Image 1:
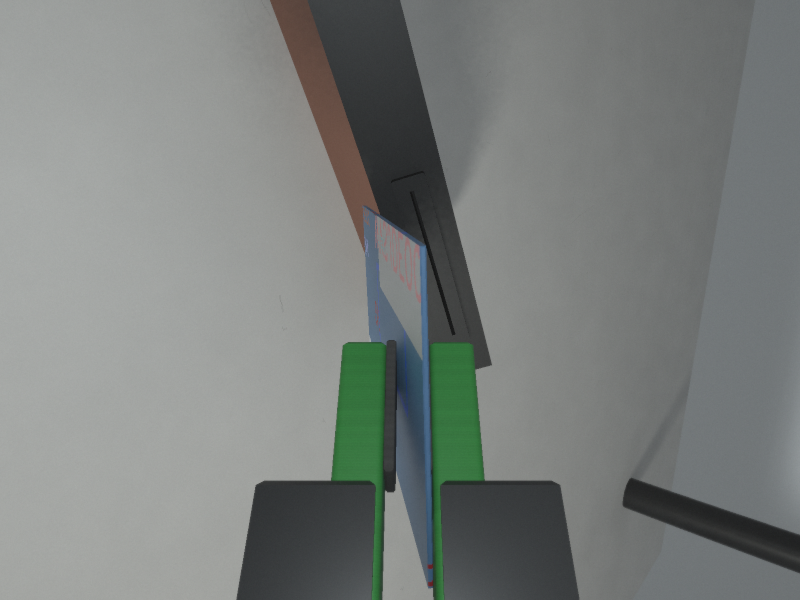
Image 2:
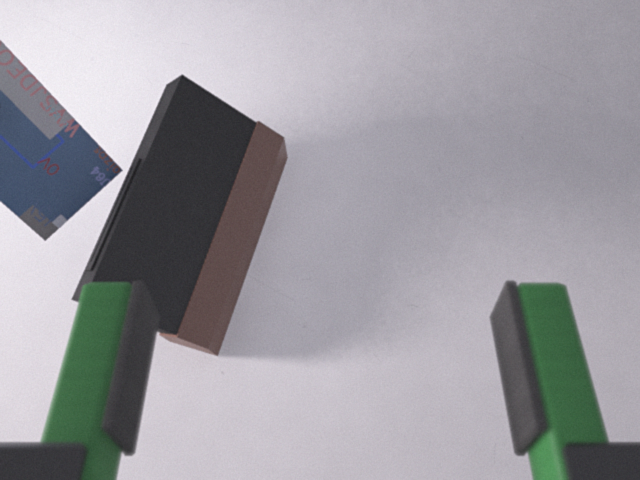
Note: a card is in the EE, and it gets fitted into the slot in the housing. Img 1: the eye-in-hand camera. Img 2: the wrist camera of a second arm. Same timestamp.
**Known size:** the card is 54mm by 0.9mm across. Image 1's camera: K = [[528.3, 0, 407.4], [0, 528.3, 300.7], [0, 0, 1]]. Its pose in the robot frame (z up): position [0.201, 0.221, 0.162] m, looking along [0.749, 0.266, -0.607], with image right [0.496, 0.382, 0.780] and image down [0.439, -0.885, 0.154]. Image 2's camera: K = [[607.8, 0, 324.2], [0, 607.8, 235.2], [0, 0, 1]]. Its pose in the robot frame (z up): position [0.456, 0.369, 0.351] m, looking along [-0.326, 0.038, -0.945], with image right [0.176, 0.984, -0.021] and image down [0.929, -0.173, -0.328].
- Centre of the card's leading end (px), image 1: (368, 296)
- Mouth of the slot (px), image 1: (434, 269)
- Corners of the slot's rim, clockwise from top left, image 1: (410, 195), (414, 193), (454, 332), (451, 333)
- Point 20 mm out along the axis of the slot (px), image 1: (443, 304)
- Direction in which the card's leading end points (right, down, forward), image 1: [-0.17, -0.24, 0.96]
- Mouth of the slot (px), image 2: (112, 212)
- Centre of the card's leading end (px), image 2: (85, 204)
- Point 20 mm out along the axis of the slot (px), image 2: (74, 195)
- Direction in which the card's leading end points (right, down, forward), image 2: [0.50, 0.67, 0.55]
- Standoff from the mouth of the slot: 9.0 mm
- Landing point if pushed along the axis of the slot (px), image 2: (100, 212)
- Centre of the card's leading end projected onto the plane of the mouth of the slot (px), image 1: (367, 281)
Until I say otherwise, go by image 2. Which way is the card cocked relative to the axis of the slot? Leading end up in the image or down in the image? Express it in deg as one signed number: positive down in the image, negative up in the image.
+19.0
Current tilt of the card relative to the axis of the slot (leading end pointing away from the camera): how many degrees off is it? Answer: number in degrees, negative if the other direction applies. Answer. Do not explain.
+6.1
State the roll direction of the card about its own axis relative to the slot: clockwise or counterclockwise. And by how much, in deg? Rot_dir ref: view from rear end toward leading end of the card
Clockwise, 16.5 deg
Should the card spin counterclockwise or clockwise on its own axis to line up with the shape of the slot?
Counterclockwise
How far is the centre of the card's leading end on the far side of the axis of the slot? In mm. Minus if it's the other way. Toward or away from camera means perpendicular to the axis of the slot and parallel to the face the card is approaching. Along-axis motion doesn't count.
+21.1
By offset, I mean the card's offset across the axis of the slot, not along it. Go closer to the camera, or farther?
Closer.
